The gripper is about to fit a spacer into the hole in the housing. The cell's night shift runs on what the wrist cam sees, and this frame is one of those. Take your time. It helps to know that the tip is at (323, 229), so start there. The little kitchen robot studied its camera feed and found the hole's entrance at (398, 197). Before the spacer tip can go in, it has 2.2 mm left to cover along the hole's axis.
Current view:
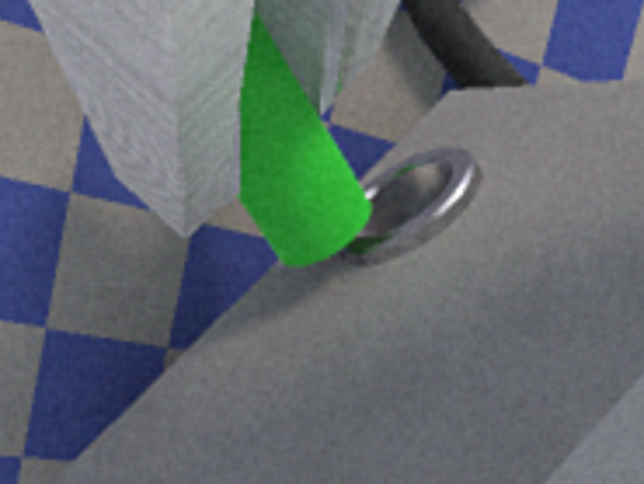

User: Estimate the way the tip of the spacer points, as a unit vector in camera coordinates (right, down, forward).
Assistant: [0.53, 0.64, 0.56]
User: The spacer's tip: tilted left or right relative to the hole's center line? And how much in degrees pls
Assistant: left, 1.5 deg
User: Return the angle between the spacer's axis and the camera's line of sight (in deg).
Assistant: 62.6 deg
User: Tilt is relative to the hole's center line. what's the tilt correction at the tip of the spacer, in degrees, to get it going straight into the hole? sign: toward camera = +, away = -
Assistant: +4.0°
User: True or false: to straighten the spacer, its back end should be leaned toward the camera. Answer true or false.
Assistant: false
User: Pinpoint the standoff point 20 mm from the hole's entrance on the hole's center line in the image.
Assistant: (300, 37)
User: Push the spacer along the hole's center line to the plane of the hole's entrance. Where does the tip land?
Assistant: (334, 245)
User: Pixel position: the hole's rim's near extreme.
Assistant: (413, 216)
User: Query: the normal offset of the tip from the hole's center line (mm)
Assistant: 8.5 mm
